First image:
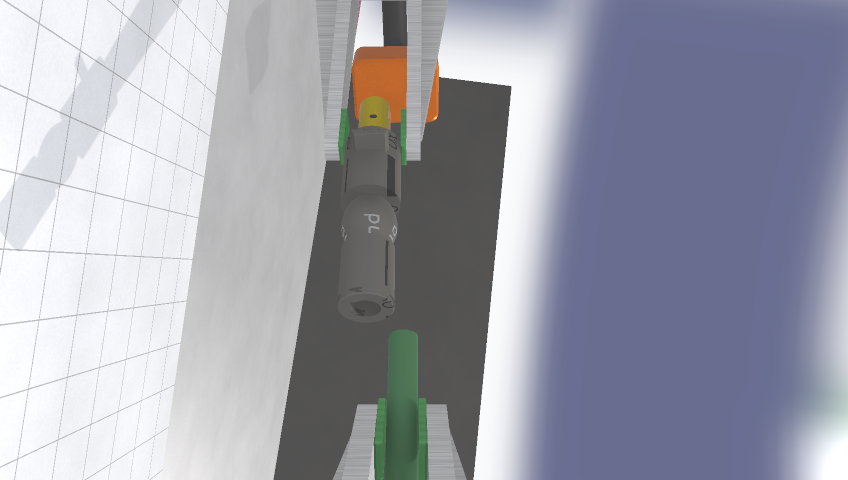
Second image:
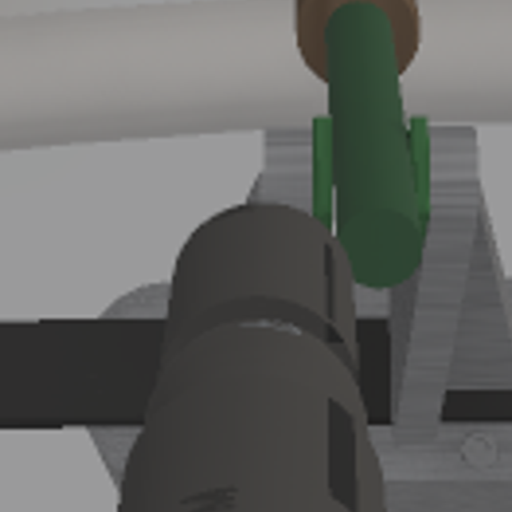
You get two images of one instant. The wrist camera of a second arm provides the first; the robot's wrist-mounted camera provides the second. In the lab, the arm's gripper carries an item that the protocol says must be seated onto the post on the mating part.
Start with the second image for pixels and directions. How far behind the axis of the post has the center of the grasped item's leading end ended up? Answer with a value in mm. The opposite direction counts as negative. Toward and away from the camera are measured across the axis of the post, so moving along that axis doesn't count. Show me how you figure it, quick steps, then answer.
The second image: leading end at (262, 286), post at (379, 248)
The first image: leading end at (365, 308), post at (403, 336)
Let g be the gap along the axis, d the offset away from the second image's camera, and s the offset to the right in the second image
s ≈ -9.7 mm
In the second image it looks 2.1 mm out along the axis: 0.39 g + 0.92 d + 0.06 s = 2.1
In the first image it looks 6.9 mm out along the axis: 0.88 g + 0.48 d = 6.9
Solving: g = 8.1 mm, d = -0.5 mm
Final answer: -0.5
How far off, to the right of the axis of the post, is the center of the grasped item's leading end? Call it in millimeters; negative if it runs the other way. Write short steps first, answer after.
Leading end at (262, 286), post at (379, 248)
Gap along the axis ≈ 8.1 mm
Pushed straight on, it lands at (263, 247)
Its miss has a component of 115.8 px to the left
Scale that way ≈ 11.98 px/mm
Offset = 115.8 / 11.98 = 9.7 mm
Final answer: -9.7
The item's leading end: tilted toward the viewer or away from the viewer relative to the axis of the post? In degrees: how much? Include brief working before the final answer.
Leading end at (262, 286)
30 mm back along its center line: (254, 460)
If it were straight, that would be at (259, 463)
The difference has a component of 3.9 px toward the viewer
At about 13.33 px/mm, that's 3.9 / 13.33 = 0.3 mm
Its tail end leans asin(0.3 / 30) = 1° that way, so its leading end points away from the viewer
Final answer: Away, 1°
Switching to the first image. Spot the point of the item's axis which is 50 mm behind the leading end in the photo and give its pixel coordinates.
(372, 168)
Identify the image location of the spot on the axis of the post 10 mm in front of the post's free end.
(403, 301)
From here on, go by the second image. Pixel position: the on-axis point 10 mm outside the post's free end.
(384, 297)
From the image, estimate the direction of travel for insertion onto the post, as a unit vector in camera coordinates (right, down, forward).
[-0.02, -0.29, 0.96]
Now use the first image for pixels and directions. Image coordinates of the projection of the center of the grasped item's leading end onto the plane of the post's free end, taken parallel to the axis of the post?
(364, 337)
